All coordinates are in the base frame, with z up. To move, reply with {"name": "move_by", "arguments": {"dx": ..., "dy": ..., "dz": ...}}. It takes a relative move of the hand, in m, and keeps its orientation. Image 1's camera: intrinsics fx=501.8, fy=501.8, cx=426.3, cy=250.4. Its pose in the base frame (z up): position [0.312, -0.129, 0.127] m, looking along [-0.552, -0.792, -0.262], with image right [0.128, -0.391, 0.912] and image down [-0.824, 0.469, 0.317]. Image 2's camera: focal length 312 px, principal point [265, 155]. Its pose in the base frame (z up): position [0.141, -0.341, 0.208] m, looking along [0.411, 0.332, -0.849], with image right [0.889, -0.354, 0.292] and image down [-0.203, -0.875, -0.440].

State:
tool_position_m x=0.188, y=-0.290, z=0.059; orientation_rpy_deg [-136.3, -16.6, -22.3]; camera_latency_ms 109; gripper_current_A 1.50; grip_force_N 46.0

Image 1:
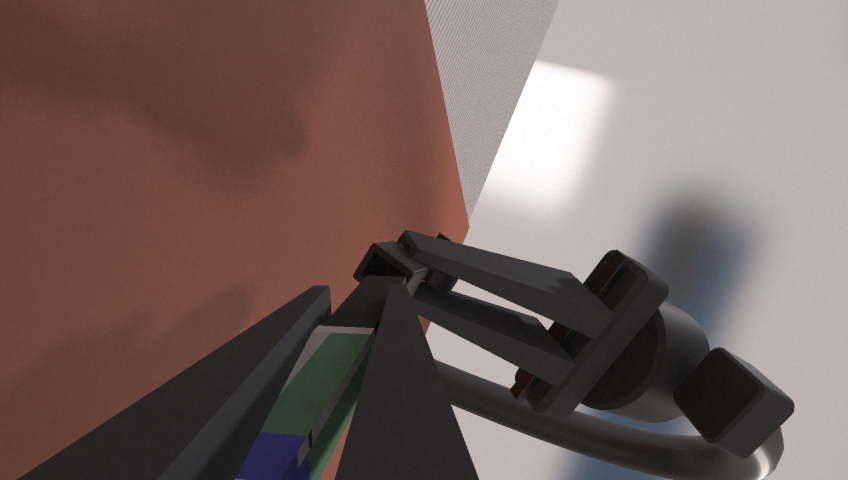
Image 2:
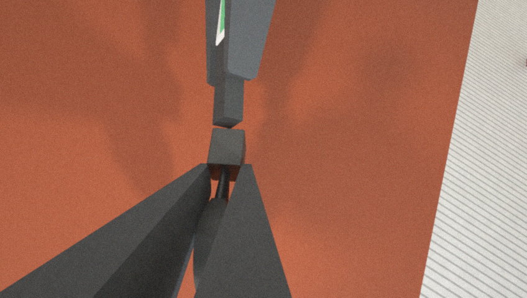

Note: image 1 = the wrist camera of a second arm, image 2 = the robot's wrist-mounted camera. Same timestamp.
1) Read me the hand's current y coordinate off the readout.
-0.290

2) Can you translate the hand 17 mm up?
{"name": "move_by", "arguments": {"dx": 0.000, "dy": 0.000, "dz": 0.017}}

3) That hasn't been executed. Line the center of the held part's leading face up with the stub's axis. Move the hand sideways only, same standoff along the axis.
{"name": "move_by", "arguments": {"dx": -0.003, "dy": 0.000, "dz": 0.004}}

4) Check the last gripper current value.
1.50 A
